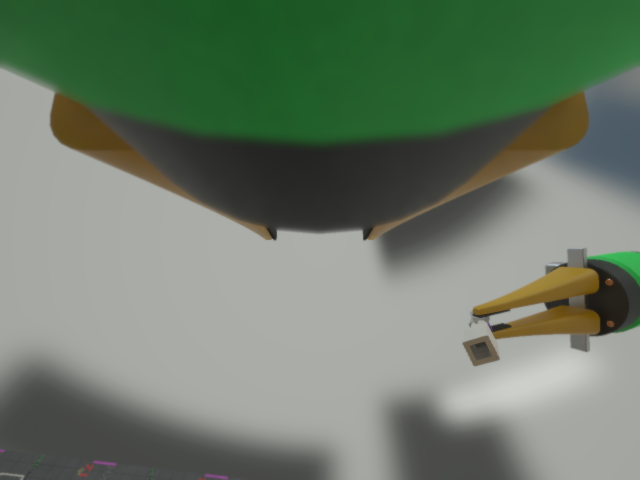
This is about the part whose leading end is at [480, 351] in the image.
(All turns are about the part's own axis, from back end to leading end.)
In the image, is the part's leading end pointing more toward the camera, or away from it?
toward
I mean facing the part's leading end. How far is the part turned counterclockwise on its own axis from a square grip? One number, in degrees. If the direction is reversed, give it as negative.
23
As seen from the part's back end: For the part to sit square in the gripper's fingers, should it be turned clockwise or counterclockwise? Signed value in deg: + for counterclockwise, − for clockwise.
23
